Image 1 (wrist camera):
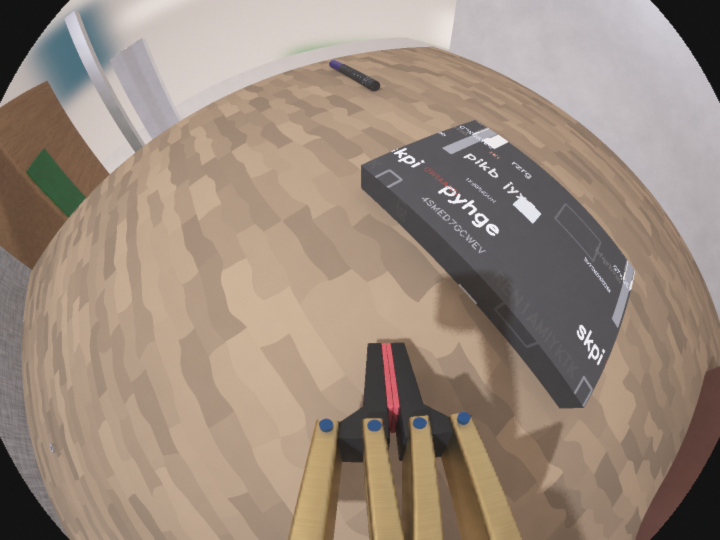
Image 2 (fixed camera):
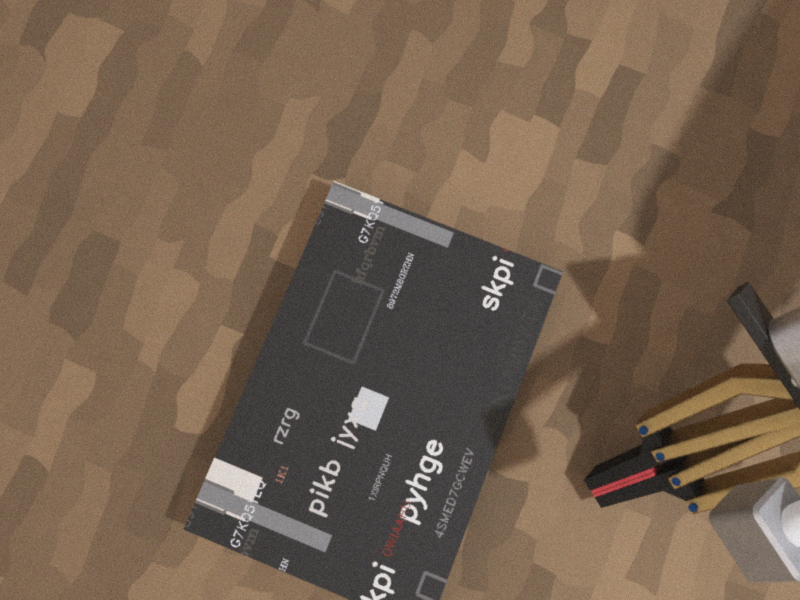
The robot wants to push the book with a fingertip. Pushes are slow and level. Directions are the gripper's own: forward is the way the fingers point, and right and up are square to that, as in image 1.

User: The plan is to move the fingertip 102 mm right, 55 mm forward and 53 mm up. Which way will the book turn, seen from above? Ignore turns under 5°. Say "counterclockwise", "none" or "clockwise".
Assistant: none
